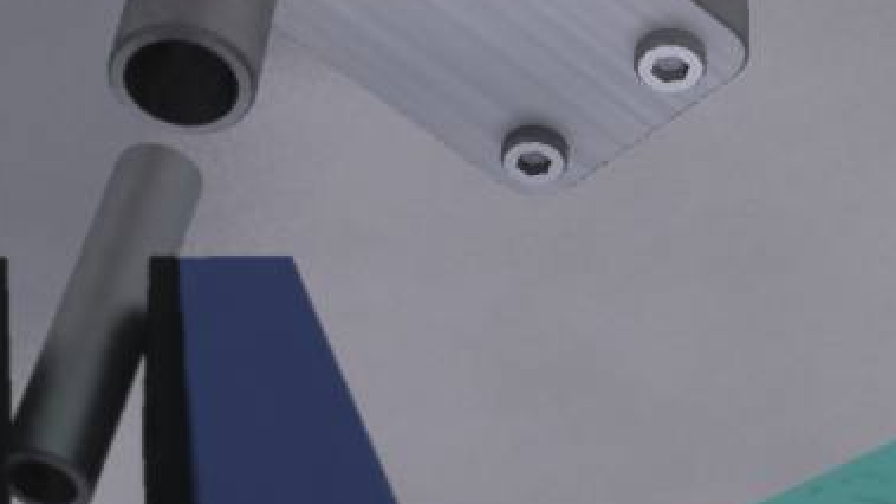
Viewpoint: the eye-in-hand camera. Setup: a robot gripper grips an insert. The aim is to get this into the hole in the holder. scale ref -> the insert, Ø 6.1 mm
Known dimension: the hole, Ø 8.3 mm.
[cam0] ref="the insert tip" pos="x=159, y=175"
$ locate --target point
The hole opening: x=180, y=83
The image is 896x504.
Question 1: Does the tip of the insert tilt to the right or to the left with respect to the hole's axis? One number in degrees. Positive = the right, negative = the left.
5
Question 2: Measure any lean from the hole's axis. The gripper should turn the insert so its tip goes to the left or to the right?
So the tip goes to the left.
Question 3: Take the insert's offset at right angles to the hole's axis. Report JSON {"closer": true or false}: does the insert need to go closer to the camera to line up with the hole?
{"closer": true}
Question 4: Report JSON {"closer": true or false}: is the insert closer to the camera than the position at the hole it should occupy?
{"closer": false}
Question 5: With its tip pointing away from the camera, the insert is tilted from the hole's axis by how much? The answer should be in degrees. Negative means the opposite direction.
-1
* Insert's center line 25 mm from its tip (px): x=48, y=470
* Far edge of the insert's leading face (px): x=152, y=204
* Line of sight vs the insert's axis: 48°
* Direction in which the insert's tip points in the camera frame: [0.27, -0.66, 0.70]
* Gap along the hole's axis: 0.84 cm
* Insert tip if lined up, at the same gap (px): x=159, y=168
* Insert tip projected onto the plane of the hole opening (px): x=180, y=90
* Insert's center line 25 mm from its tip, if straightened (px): x=84, y=475
